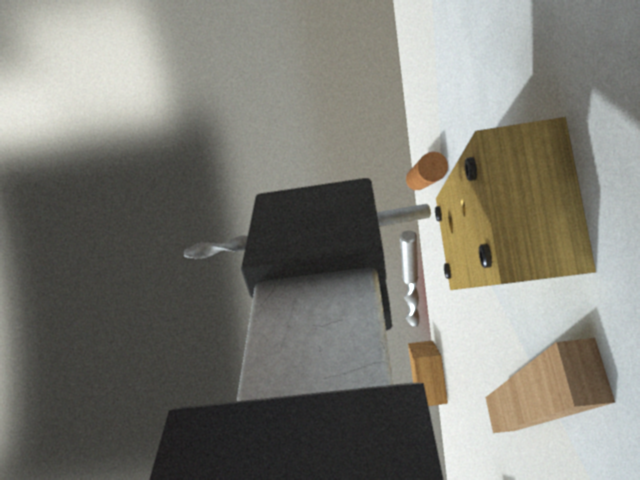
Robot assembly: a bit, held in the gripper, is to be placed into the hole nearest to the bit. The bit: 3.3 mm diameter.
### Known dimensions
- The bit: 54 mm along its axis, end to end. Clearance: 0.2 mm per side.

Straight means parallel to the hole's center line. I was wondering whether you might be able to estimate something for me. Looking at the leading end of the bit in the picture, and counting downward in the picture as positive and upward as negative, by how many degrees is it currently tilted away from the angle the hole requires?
-1.9°
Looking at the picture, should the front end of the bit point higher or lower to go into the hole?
lower
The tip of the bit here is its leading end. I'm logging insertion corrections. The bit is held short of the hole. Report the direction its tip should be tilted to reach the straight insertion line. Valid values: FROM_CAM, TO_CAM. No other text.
TO_CAM
